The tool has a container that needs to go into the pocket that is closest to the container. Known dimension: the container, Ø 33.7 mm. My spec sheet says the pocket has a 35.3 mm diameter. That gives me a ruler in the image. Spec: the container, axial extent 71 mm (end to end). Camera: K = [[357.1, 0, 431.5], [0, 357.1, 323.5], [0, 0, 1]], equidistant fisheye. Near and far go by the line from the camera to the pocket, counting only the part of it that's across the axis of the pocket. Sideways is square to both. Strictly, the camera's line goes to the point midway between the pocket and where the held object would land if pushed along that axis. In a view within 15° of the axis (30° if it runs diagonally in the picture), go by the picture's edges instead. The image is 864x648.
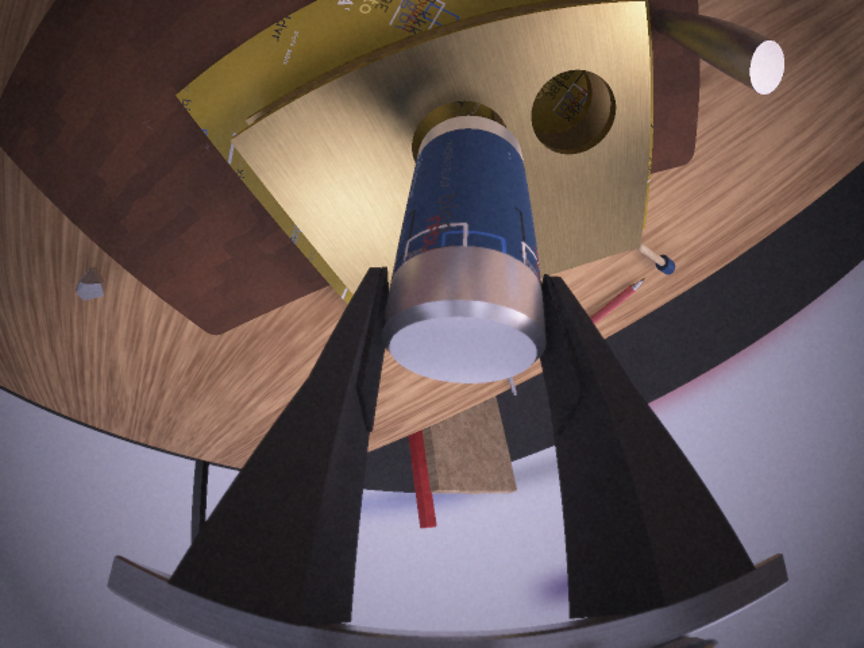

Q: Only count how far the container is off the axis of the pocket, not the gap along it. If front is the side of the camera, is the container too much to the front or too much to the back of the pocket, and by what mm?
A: Too much to the front, 0.9 mm.

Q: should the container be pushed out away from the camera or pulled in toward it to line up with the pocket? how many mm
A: pushed out away from the camera, 0.9 mm

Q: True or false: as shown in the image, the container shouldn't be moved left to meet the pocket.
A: False

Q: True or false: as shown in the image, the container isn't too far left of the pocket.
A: True

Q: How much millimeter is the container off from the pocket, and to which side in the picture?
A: 1.0 mm to the right

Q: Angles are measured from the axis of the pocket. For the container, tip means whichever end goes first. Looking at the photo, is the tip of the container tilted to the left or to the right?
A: To the right.

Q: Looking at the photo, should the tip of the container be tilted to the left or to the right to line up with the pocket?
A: To the left.
